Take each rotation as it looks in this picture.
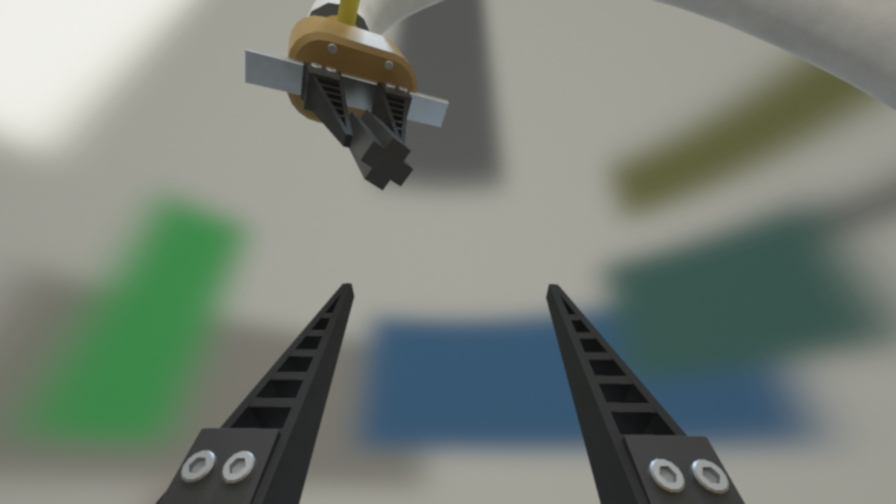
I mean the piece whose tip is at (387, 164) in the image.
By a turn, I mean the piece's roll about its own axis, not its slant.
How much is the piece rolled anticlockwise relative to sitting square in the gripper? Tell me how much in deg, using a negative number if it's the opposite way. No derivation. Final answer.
-24
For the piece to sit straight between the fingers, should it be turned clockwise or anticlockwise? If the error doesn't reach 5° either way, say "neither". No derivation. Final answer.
anticlockwise
